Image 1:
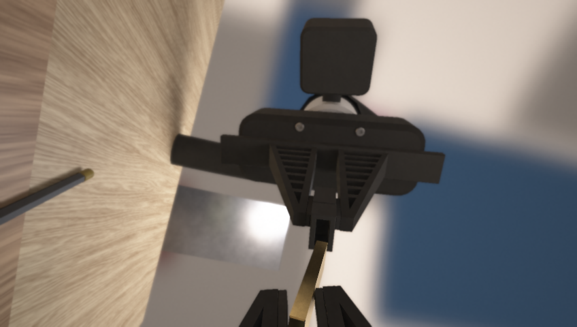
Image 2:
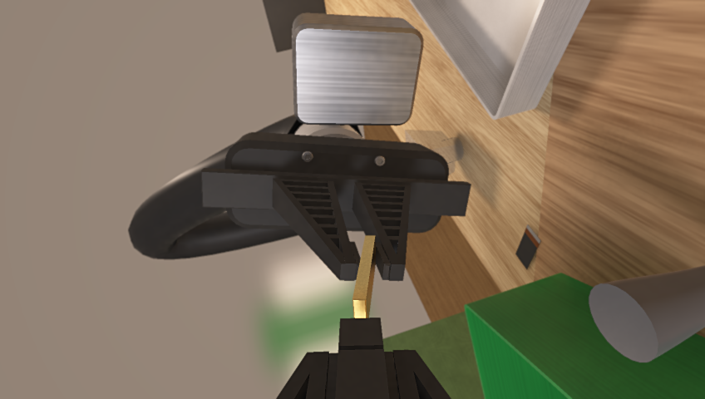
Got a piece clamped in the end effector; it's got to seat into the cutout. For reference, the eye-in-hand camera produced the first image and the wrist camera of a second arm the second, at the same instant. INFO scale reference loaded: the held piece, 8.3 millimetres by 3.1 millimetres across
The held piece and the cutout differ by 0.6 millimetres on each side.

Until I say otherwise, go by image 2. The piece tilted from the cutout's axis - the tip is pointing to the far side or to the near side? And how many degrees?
Far side, 4°

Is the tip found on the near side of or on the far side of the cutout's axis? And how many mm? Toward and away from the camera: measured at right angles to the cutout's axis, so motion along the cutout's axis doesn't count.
Far side, 0.4 mm

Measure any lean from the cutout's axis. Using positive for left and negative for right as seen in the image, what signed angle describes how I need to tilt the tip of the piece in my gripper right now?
-7°

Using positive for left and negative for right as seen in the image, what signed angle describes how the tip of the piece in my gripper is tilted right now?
7°

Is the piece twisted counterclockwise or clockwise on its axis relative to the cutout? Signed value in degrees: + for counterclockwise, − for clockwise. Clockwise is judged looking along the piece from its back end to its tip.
-2

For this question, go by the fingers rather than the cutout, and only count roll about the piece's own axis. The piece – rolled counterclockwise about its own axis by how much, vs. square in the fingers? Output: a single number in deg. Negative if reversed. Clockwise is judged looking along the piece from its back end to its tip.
-9
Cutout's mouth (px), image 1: (321, 233)
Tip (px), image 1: (320, 254)
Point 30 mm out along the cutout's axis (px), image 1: (317, 302)
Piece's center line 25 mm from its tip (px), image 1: (301, 314)
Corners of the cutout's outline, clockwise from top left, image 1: (316, 219), (330, 221), (327, 247), (314, 245)
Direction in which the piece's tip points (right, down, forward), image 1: [0.25, -0.22, 0.94]
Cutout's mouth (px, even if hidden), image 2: (360, 344)
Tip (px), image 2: (360, 314)
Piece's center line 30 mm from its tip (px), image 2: (370, 249)
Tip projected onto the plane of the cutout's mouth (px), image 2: (360, 346)
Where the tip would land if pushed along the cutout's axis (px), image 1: (321, 234)
